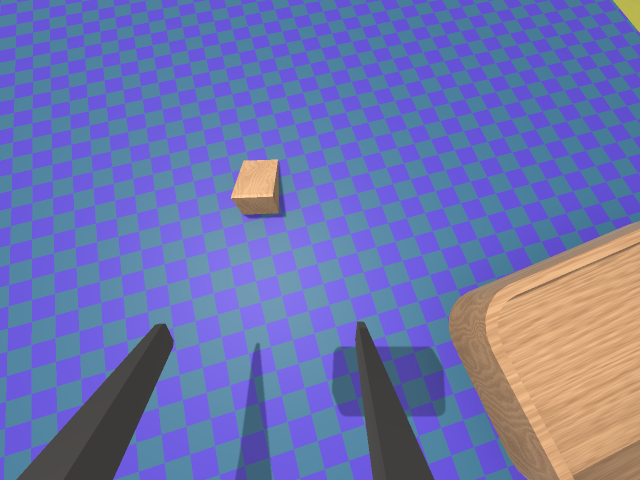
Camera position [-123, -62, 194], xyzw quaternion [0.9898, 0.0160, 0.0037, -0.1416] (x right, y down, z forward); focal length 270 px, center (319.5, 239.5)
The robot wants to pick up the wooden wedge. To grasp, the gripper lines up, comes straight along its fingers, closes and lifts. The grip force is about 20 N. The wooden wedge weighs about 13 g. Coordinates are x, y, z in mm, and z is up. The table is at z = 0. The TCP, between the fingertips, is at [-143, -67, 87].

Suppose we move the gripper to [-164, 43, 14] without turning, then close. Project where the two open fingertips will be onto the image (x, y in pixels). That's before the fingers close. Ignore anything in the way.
[220, 171] and [313, 170]

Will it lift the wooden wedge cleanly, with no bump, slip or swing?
Yes

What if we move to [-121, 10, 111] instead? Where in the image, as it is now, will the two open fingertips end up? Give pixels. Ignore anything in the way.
[233, 116] and [422, 116]

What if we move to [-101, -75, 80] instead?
[283, 356] and [461, 354]

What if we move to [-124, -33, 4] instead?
[266, 276] and [366, 276]

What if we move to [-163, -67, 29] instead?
[187, 326] and [308, 325]
